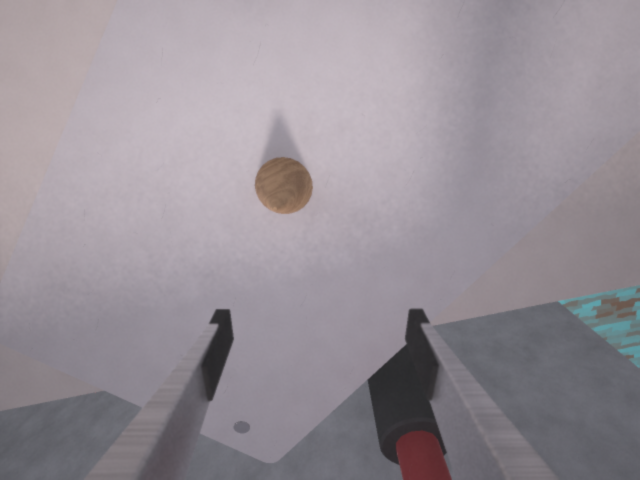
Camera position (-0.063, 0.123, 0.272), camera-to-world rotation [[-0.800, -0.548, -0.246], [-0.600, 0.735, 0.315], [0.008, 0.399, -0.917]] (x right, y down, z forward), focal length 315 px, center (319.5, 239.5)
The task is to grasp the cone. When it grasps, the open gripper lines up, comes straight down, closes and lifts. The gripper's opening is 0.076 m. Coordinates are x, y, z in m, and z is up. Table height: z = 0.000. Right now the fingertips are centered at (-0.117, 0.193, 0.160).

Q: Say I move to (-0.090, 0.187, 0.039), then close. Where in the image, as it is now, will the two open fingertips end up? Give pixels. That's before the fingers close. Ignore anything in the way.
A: (245, 199) and (345, 200)

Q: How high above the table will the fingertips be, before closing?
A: 0.039 m

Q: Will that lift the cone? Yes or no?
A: Yes

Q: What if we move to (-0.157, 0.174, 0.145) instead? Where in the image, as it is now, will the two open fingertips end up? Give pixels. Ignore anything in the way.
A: (330, 319) and (484, 319)

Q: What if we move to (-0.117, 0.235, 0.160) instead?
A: (187, 381) and (346, 381)
